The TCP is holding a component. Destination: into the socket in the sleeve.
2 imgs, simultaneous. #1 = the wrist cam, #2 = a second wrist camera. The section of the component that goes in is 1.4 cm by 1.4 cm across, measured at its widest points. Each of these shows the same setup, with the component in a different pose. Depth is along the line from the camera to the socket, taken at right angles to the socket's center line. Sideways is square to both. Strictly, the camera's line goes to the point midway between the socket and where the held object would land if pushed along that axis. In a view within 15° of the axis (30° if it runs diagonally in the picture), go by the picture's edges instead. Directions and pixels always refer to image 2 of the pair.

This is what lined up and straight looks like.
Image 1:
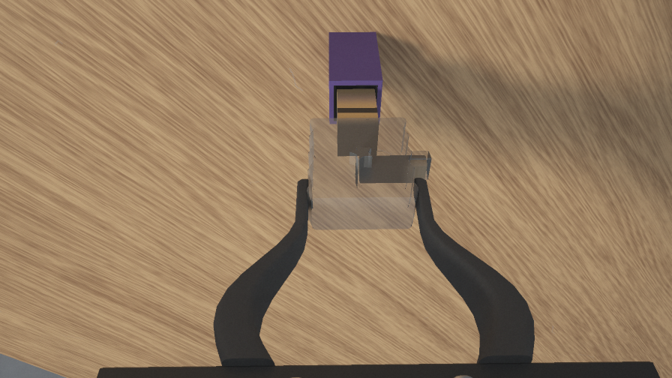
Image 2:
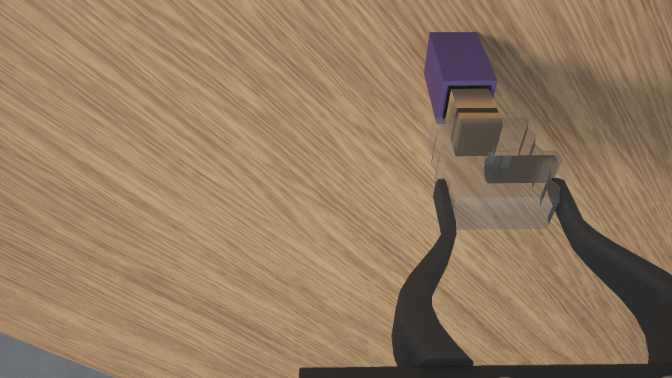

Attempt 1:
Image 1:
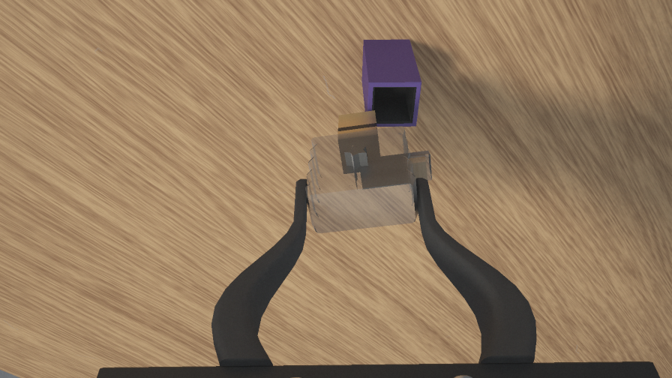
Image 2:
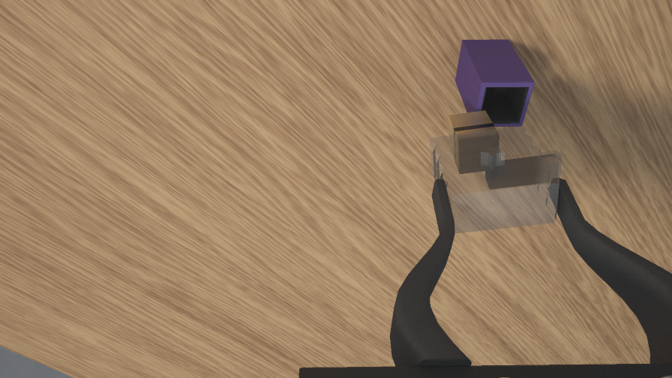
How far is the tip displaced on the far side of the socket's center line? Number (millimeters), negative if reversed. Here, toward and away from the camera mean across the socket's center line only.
1.2
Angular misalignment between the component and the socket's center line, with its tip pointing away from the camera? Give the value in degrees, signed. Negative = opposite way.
9
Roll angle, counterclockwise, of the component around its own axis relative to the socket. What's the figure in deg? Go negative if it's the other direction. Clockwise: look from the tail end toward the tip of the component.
9
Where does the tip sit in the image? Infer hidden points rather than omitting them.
(466, 128)
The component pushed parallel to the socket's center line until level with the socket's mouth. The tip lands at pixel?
(465, 124)
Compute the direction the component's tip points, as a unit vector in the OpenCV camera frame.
[0.02, -0.53, 0.85]

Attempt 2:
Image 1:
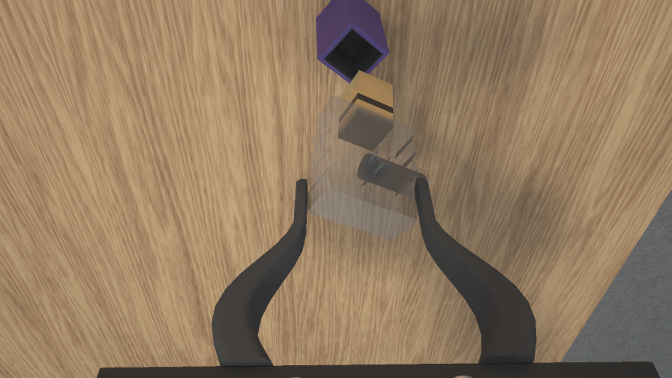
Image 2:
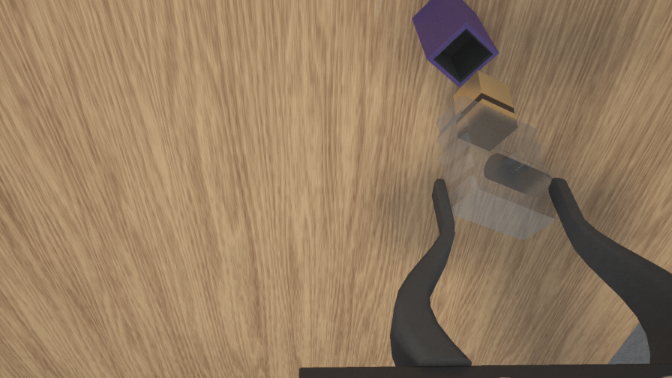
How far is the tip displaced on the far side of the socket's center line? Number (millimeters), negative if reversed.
6.7
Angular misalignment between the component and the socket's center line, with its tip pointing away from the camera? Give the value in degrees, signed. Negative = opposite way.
-6
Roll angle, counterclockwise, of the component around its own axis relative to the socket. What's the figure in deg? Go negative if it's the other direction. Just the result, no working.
14
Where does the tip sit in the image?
(480, 89)
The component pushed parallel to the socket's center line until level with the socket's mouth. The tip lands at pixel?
(470, 69)
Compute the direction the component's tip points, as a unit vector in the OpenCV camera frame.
[0.06, -0.80, 0.60]

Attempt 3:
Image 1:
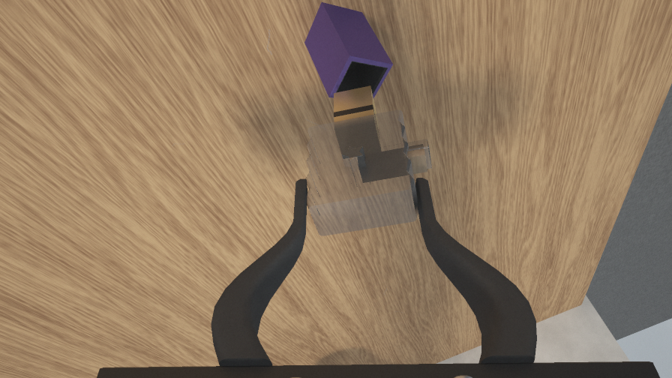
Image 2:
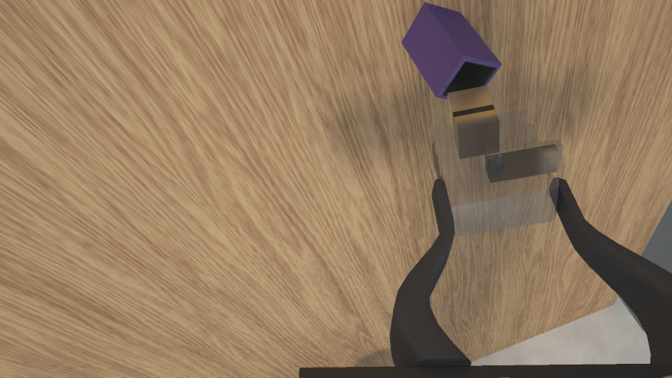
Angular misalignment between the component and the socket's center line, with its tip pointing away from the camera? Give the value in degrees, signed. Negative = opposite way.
16
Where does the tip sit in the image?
(466, 103)
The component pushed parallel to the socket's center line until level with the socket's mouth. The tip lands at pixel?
(455, 88)
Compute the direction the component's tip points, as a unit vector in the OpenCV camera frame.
[-0.01, -0.71, 0.71]

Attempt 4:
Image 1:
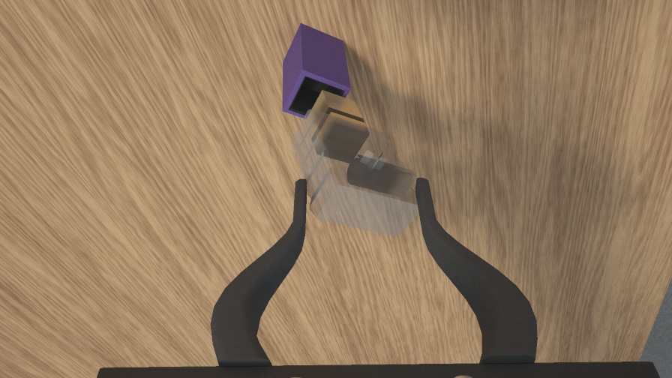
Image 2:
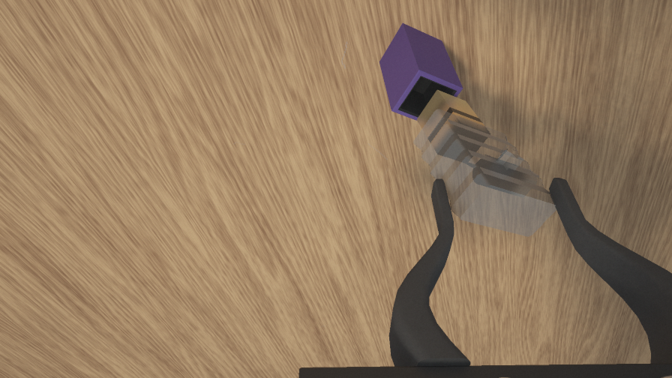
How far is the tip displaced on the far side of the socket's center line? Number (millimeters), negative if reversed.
4.3
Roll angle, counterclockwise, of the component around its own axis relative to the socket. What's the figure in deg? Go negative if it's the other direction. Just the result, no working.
-2
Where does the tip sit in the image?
(440, 109)
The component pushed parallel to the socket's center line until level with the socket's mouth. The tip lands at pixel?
(439, 105)
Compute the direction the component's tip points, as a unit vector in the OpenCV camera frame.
[-0.22, -0.66, 0.72]

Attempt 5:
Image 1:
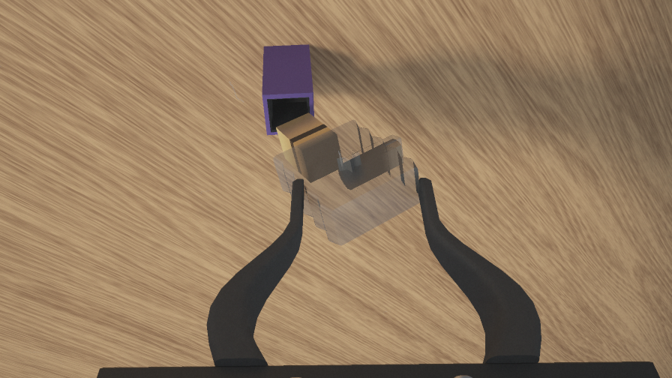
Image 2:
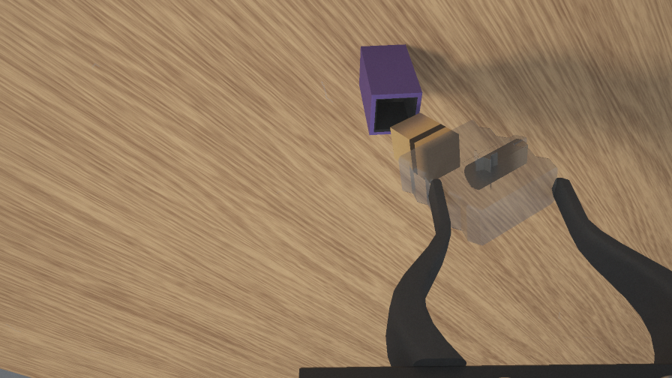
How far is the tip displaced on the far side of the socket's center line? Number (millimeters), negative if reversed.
0.9
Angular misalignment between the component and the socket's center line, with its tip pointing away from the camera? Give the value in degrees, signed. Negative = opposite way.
4
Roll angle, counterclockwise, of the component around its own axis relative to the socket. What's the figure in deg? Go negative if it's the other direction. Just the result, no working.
8
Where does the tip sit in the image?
(406, 135)
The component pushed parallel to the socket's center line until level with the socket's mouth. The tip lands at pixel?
(400, 115)
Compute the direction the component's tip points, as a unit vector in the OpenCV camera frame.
[-0.49, -0.46, 0.74]
